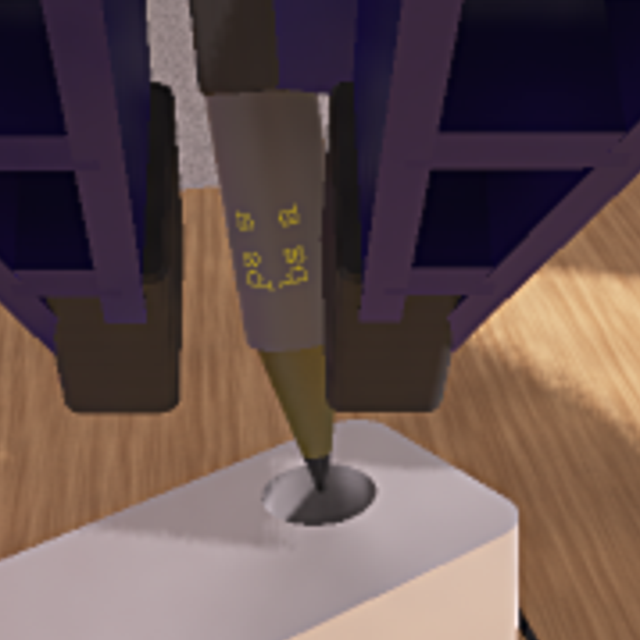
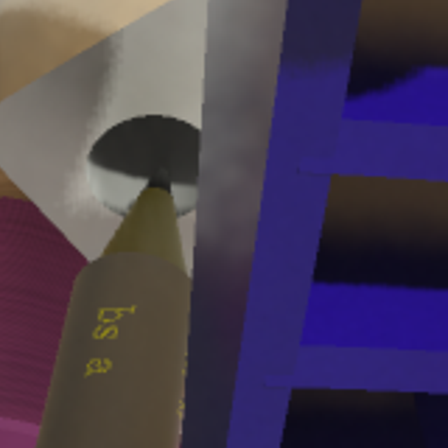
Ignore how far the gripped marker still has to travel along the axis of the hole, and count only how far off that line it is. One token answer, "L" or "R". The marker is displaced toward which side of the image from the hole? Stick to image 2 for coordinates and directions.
R
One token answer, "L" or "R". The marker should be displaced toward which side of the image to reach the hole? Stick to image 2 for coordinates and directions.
L
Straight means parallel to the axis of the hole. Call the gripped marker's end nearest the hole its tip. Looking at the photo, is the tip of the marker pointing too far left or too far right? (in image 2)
It's pointing too far right.
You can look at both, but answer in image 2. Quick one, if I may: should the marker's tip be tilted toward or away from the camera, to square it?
Away
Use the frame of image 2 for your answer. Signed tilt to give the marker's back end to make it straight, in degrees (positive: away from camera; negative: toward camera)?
-4°
